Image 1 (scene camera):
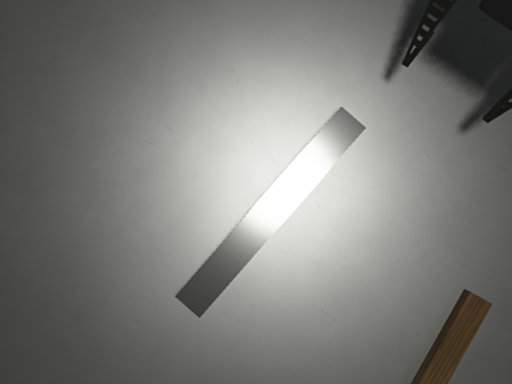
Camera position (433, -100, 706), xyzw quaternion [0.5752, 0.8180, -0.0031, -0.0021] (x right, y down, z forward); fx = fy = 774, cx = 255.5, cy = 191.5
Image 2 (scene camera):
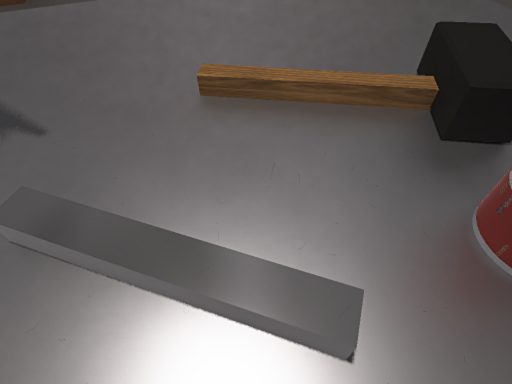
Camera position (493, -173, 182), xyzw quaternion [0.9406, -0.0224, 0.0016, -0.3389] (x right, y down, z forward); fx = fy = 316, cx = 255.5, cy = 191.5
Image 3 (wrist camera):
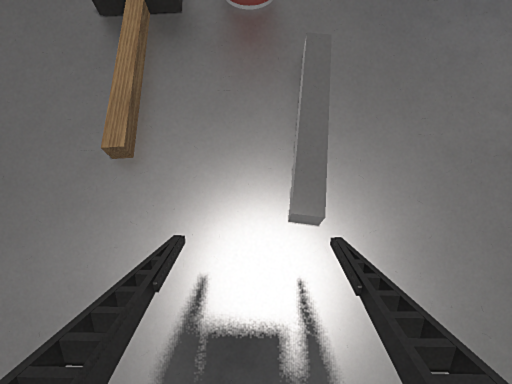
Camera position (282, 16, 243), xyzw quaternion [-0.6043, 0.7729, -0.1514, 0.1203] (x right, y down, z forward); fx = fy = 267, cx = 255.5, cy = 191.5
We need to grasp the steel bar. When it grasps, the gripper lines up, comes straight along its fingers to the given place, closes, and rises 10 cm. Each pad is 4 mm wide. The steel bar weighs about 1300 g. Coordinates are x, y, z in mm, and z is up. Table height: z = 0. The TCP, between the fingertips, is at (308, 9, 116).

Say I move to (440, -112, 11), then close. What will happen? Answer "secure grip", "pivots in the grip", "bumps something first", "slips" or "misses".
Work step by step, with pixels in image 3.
Open fingertips: (304, 114) and (369, 115)
Their height above the table: 11 mm
Way in: a finger hits the steel bar at (306, 117).
Answer: bumps something first
